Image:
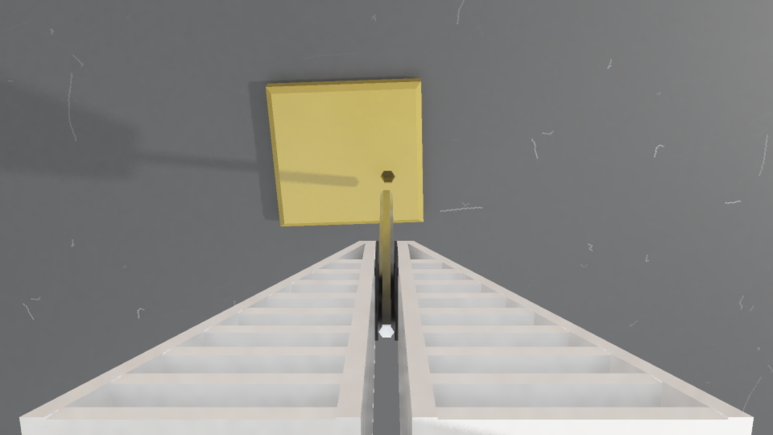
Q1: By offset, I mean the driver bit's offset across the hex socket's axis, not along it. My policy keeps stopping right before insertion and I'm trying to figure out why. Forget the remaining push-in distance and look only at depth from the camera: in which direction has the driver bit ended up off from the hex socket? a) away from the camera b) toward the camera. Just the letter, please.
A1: a

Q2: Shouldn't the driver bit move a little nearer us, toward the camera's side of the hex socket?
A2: Yes
